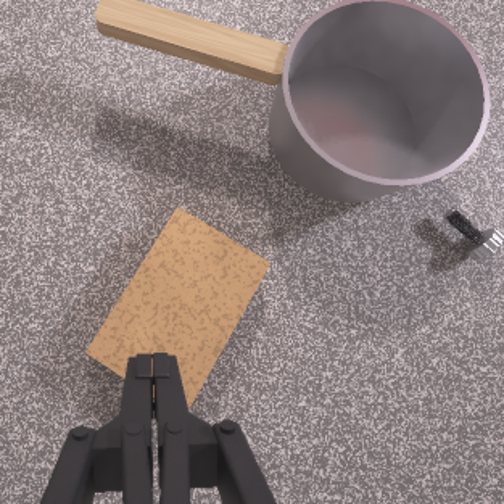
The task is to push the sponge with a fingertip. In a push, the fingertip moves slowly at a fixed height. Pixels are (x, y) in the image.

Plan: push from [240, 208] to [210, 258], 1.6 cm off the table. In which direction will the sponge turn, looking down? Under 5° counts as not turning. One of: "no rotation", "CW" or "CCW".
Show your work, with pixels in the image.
In the image, it goes mostly down.
The center of mass is at [179, 307].
The push's line passes through the center of mass.
Pushing down, through the center of mass, slides it with almost no turn.
Answer: no rotation
